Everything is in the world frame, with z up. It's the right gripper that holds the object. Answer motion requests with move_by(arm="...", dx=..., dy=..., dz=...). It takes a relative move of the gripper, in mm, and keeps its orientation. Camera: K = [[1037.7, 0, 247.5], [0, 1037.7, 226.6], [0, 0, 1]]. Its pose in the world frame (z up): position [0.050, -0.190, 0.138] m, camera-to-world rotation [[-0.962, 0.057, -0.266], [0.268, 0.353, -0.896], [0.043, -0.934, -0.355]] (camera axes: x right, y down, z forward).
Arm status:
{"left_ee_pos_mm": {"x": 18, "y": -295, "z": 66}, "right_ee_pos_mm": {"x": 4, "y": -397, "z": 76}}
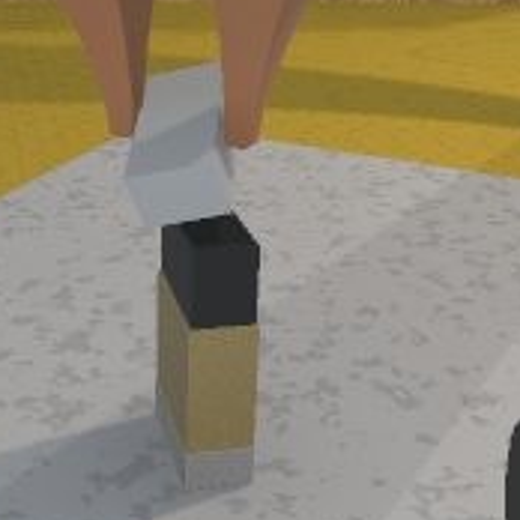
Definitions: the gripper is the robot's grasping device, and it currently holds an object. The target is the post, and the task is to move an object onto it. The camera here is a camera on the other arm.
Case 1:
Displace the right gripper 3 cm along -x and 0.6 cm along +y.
move_by(arm="right", dx=-30, dy=6, dz=0)
